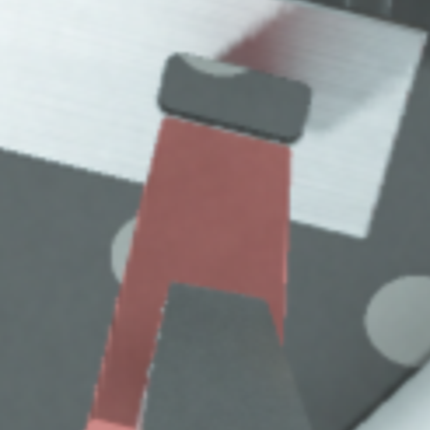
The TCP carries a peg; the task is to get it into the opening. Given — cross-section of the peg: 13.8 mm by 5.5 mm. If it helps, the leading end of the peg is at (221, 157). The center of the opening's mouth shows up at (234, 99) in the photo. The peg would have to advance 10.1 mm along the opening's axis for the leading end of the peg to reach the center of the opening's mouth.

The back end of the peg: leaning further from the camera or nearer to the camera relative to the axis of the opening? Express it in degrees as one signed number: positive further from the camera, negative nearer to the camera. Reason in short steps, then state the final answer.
If it were straight, the peg would be seen about 27° from end-on
It's seen about 17° from end-on
Its back end leans 27 - 17 = 10° nearer to the camera, so its tip points further from the camera
So: -10

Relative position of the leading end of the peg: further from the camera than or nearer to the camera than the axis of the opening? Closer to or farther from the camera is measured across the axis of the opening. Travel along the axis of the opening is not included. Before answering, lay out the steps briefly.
Tip at (221, 157), opening at (234, 99)
Gap along the axis ≈ 10.1 mm
Pushed straight in, it lands at (230, 114)
Its miss has a component of 14.8 px further from the camera
Scale that way ≈ 8.64 px/mm
Offset = 14.8 / 8.64 = 1.7 mm
So: further

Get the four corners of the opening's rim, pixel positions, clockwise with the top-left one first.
(169, 50), (315, 87), (298, 148), (154, 112)

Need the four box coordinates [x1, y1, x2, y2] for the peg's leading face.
[149, 115, 294, 198]

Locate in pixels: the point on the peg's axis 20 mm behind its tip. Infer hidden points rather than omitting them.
(212, 219)

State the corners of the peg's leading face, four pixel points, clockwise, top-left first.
(161, 115), (294, 148), (280, 198), (149, 165)

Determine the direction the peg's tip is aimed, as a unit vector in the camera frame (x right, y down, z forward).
[0.05, -0.33, 0.94]

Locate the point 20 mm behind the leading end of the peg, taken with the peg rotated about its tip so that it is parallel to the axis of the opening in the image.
(202, 251)

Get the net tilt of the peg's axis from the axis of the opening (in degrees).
10°
